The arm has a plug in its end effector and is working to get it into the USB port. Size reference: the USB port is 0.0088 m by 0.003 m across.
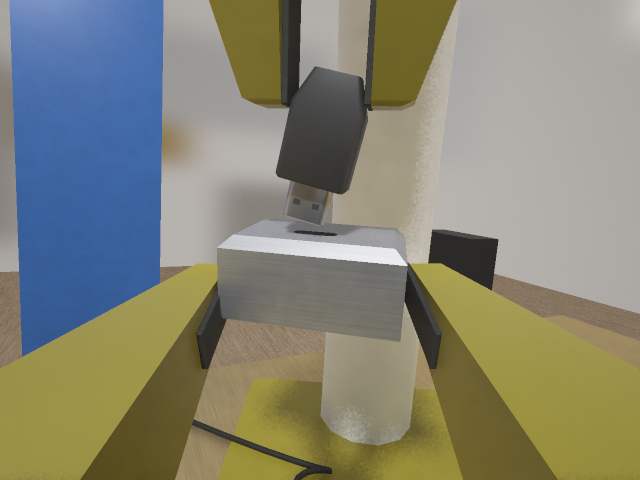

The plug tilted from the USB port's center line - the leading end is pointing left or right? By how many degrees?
left, 12 degrees
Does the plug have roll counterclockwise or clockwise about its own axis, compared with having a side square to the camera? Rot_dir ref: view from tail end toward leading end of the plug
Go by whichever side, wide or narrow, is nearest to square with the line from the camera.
clockwise
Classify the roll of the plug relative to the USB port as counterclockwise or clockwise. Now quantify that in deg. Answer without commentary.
0 degrees
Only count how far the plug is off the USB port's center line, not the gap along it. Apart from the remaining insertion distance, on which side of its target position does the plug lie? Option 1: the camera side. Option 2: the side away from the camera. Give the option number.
1
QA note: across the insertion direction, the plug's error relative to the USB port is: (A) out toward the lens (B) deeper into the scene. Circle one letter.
A
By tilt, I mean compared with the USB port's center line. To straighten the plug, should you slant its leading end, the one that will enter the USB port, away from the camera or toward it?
toward
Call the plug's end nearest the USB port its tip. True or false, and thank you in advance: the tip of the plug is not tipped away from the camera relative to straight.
False
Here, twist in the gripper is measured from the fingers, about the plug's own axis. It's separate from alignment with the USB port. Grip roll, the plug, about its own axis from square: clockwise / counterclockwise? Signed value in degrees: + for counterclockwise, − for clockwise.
0
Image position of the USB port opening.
(315, 233)
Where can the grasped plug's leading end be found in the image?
(303, 220)
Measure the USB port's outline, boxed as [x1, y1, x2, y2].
[293, 230, 337, 236]
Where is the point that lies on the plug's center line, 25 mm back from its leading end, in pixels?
(337, 82)
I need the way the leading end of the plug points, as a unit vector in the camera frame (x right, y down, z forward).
[-0.24, 0.93, 0.26]
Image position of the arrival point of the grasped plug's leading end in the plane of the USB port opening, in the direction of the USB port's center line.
(303, 235)
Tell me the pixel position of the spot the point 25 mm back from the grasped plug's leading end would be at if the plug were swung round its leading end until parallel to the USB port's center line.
(307, 78)
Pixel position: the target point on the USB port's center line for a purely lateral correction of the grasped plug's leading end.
(315, 218)
